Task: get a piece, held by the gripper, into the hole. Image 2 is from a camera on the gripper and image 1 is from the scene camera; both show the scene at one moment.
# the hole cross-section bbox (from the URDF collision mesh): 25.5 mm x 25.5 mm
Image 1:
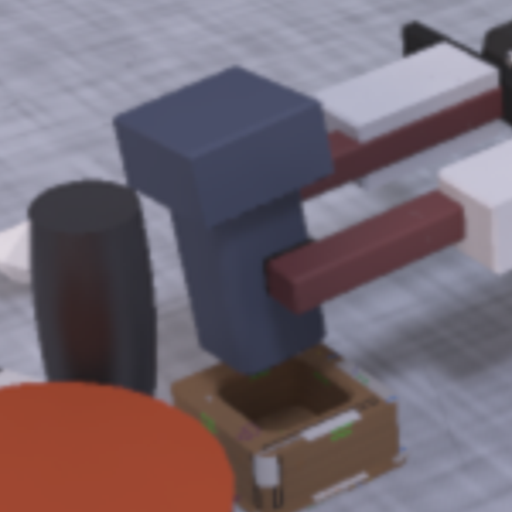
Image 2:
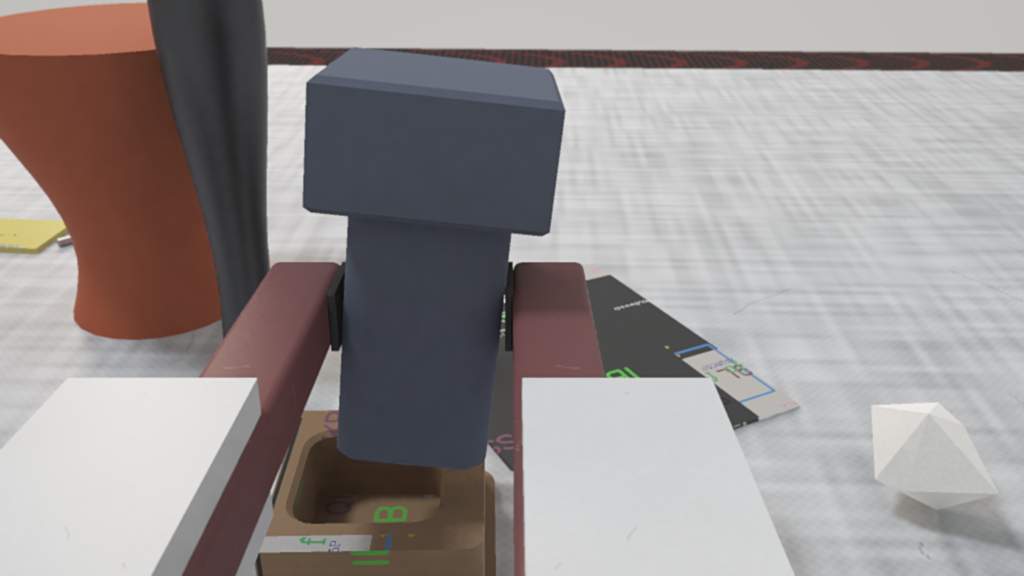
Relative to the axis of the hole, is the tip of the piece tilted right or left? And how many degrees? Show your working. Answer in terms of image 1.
Tip at (263, 341)
50 mm back along its center line: (224, 155)
If it were straight, that would be at (253, 156)
The difference has a component of 28.6 px left
At about 4.37 px/mm, that's 28.6 / 4.37 = 6.5 mm
Its tail end leans asin(6.5 / 50) = 7° that way, so its tip points right
Answer: 7° right

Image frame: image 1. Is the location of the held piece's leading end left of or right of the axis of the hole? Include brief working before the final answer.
Tip at (263, 341), hole at (283, 391)
Gap along the axis ≈ 9.7 mm
Pushed straight in, it lands at (265, 375)
Its miss has a component of 17.8 px left
Scale that way ≈ 4.14 px/mm
Offset = 17.8 / 4.14 = 4.3 mm
Answer: left

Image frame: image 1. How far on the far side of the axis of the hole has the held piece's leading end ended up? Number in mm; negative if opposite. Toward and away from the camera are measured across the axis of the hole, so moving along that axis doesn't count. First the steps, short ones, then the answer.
Image 1: tip at (263, 341), hole at (283, 391)
Image 2: tip at (416, 429), hole at (371, 472)
Let g be the gap along the axis, d the offset away from image 1's camera, and s the offset to the right in image 1
s ≈ -4.3 mm
In image 1 it looks 12.2 mm out along the axis: 0.83 g + 0.55 d = 12.2
In image 2 it looks 6.6 mm out along the axis: 0.8 g - 0.41 d - 0.44 s = 6.6
Solving: g = 9.7 mm, d = 7.5 mm
Answer: 7.5

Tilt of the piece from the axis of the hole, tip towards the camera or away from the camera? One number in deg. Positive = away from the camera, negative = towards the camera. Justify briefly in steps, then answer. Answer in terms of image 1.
Tip at (263, 341)
50 mm back along its center line: (224, 155)
If it were straight, that would be at (253, 156)
The difference has a component of 4.4 px away from the camera
At about 2.0 px/mm, that's 4.4 / 2.0 = 2.2 mm
Its tail end leans asin(2.2 / 50) = 3° that way, so its tip points towards the camera
Answer: -3

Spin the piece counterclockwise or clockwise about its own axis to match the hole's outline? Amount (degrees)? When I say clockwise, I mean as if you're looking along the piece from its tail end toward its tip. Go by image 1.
1° counterclockwise
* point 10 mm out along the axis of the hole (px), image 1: (282, 356)
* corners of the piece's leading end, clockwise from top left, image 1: (197, 345), (276, 307), (330, 338), (249, 378)
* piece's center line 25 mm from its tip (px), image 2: (426, 298)
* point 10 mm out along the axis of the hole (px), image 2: (367, 426)
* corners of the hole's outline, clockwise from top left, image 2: (312, 432), (444, 430), (438, 518), (286, 520)
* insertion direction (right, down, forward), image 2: [0.00, 0.90, 0.44]
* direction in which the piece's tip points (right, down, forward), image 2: [-0.11, 0.93, 0.36]
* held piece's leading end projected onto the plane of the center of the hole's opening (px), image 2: (418, 473)

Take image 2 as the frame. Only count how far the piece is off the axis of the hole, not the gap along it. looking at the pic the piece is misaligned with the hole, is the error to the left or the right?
to the right

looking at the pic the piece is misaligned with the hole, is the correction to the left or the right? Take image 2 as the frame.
to the left
